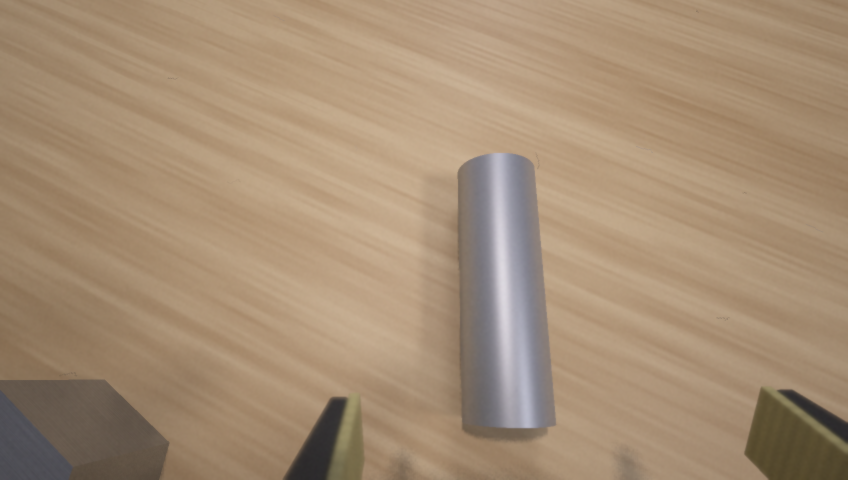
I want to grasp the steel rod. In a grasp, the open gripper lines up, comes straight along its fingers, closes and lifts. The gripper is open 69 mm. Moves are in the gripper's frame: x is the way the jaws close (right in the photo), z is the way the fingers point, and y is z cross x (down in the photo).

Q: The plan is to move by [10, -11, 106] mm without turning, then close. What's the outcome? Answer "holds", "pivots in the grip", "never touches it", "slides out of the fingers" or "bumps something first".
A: holds
